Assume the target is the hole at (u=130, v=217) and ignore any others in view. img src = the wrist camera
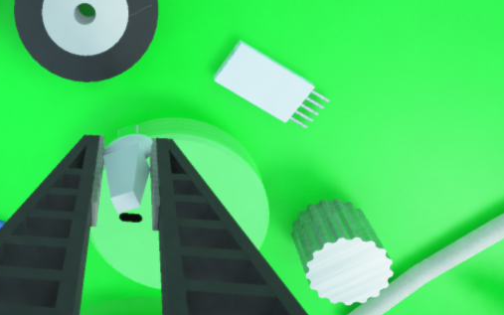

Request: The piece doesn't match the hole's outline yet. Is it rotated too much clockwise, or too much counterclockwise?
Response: It's rotated too much counterclockwise.

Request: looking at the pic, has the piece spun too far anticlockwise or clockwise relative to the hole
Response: anticlockwise

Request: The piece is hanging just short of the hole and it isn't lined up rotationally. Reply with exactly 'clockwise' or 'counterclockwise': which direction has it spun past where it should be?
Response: counterclockwise

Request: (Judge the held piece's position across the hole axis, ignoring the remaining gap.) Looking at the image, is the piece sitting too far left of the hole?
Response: Yes

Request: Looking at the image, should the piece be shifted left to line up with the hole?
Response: No

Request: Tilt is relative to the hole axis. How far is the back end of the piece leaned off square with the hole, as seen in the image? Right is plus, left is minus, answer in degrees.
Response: 2°

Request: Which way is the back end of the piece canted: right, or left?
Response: It's canted right.

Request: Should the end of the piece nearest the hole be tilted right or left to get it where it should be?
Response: right

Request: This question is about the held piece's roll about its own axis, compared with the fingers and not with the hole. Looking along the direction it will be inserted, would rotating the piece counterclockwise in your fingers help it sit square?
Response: No

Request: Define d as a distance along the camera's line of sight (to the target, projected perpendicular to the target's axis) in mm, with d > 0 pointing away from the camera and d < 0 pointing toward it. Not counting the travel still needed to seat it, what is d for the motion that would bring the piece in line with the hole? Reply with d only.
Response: 31

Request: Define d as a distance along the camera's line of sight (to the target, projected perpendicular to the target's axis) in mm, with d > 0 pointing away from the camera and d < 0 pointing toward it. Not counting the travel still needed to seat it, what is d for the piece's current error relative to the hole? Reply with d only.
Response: -31

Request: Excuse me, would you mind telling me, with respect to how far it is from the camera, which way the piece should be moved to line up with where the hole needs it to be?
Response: Farther from the camera
